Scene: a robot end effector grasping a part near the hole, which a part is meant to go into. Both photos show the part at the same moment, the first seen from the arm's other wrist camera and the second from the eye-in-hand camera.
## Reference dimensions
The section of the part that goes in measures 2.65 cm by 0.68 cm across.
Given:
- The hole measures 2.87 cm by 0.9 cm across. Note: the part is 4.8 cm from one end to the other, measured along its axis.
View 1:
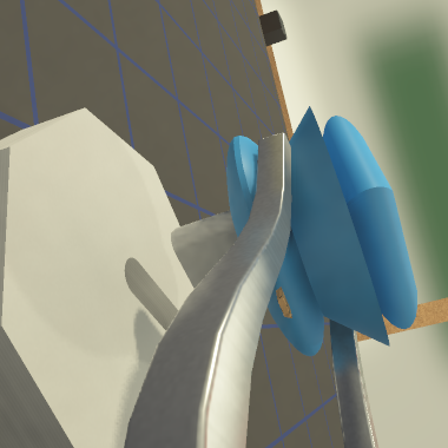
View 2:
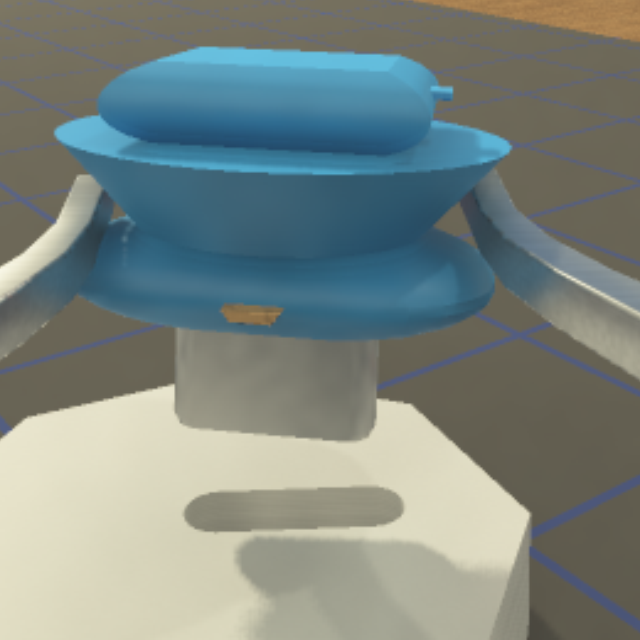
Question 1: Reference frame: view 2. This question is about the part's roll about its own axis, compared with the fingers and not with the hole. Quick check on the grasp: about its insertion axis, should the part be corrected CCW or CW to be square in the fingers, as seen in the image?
CCW

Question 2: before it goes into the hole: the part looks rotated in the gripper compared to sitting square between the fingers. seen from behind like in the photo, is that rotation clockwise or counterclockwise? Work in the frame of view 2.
clockwise

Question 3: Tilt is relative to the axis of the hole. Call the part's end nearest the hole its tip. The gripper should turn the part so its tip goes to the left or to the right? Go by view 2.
So the tip goes to the right.

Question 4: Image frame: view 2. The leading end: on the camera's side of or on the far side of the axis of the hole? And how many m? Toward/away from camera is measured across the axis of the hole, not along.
0.0027 m to the far side

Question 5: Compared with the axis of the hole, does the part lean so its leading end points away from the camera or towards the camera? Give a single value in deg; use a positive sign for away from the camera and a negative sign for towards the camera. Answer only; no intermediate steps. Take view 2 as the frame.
-7

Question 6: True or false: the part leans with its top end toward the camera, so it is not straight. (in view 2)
False

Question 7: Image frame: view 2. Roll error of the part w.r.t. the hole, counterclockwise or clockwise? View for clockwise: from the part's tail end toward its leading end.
clockwise

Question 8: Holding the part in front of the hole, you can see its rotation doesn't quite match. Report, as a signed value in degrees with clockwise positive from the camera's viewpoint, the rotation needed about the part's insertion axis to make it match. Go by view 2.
-10 degrees
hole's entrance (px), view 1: (156, 301)
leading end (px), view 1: (192, 275)
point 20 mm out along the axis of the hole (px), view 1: (234, 280)
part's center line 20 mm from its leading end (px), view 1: (273, 249)
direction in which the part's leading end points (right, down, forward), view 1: [-0.95, 0.31, 0.07]
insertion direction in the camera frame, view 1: [-0.94, 0.27, 0.20]
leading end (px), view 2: (273, 425)
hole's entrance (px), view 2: (294, 508)
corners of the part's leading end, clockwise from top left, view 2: (186, 407), (370, 423), (366, 443), (174, 426)
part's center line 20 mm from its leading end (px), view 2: (278, 274)
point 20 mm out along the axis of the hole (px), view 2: (290, 365)
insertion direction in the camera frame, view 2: [0.02, 0.98, 0.19]
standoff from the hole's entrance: 0.0103 m
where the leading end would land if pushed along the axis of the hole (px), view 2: (276, 497)
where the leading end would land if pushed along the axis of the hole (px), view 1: (152, 286)
